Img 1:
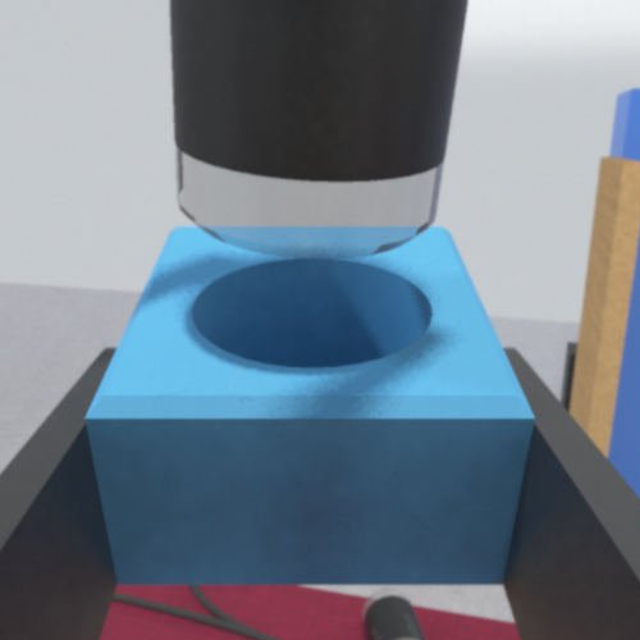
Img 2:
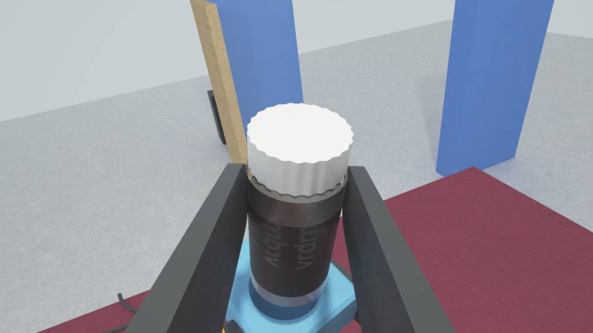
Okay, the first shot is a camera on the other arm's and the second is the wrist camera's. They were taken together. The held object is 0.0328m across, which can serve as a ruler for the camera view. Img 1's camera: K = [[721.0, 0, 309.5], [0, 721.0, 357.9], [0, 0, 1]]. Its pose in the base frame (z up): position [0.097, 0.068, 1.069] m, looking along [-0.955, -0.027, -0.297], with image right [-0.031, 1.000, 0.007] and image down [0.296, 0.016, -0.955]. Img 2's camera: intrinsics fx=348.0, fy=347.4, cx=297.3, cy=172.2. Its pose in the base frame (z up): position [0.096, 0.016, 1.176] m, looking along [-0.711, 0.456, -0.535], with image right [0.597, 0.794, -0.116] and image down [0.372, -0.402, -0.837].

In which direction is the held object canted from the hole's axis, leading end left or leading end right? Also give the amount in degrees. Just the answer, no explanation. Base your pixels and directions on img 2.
1.9° left

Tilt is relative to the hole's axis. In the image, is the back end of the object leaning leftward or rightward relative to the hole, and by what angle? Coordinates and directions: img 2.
Rightward, 1.9°

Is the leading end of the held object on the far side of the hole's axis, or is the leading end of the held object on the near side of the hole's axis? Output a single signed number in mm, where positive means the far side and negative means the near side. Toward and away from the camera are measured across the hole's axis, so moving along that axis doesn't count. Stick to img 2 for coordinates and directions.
-3.1

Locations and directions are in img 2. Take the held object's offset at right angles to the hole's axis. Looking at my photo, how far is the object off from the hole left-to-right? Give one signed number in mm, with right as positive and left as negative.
+1.5 mm

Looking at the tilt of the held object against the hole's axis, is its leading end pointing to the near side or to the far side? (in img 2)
near side
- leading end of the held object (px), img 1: (306, 216)
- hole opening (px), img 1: (311, 305)
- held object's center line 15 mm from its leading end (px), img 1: (313, 95)
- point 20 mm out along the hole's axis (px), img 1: (312, 167)
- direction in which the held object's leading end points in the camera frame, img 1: [-0.06, 0.87, 0.50]
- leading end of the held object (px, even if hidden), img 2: (289, 273)
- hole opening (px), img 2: (285, 283)
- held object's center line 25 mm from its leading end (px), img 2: (291, 236)
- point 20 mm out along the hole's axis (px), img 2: (285, 260)
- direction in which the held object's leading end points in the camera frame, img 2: [-0.06, 0.76, 0.65]
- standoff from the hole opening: 14.6 mm
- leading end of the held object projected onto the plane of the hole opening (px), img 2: (288, 290)
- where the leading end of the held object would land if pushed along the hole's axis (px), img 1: (306, 316)

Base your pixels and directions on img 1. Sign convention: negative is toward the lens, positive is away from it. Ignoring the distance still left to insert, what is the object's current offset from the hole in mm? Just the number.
-3.4

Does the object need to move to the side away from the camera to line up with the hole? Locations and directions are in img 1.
Yes
